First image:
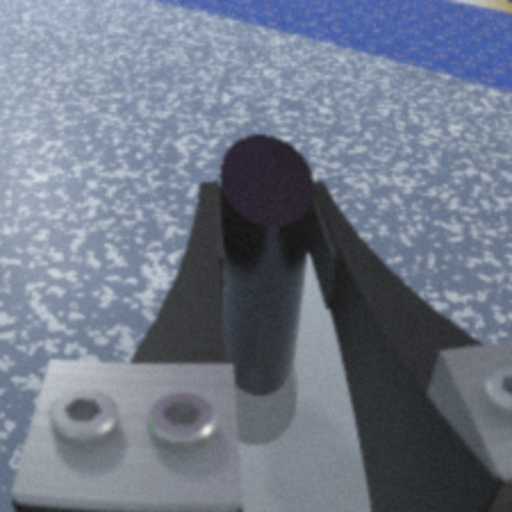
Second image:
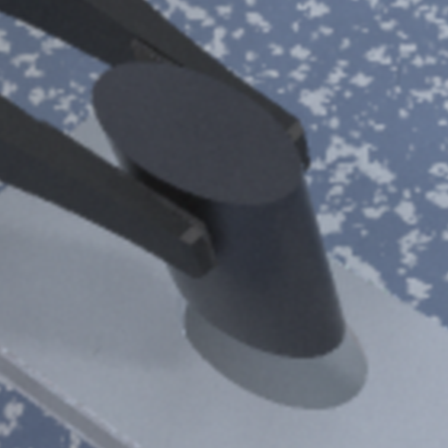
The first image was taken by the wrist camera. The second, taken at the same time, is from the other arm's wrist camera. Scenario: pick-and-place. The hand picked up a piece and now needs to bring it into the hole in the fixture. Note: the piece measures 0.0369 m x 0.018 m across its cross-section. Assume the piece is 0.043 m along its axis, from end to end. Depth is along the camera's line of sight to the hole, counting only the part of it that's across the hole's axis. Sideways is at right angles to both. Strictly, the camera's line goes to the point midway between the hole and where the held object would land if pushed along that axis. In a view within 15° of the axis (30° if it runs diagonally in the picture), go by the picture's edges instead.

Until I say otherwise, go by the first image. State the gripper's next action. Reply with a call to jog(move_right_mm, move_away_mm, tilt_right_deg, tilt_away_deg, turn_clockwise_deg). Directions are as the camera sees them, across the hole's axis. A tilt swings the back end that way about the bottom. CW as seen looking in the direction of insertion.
jog(0.1, -0.2, 0, 0, 0)
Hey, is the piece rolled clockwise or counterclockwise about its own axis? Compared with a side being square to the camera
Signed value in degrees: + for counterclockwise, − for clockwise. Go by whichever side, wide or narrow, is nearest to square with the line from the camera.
6
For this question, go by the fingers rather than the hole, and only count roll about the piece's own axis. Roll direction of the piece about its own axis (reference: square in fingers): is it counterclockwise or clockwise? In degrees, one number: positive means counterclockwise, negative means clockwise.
-1
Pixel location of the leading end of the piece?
[256, 336]
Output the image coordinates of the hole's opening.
[253, 380]
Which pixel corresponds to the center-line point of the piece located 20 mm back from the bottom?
[260, 269]
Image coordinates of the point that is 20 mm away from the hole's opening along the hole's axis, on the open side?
[257, 321]
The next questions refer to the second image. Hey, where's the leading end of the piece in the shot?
[255, 292]
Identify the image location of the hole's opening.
[270, 335]
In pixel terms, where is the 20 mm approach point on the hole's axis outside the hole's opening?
[248, 275]
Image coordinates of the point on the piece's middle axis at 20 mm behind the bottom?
[230, 224]
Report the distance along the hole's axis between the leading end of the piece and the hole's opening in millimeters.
14.8 mm
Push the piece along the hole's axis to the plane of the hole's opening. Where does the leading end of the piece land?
[272, 336]
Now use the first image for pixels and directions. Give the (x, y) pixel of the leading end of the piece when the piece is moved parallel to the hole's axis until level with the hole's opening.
[252, 379]
